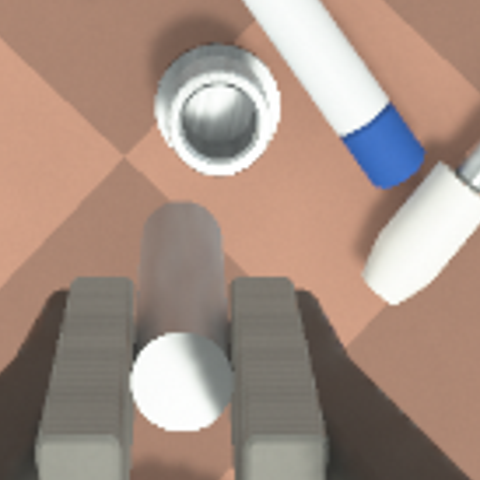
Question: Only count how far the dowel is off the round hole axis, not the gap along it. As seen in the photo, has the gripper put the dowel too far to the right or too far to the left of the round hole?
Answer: It has put it too far to the left.
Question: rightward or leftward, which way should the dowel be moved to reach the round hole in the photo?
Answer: rightward
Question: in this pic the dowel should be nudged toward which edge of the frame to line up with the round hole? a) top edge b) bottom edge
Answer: a
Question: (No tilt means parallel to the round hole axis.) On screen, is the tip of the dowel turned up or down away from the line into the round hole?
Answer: up
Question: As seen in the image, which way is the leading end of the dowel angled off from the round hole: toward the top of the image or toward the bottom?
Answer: top
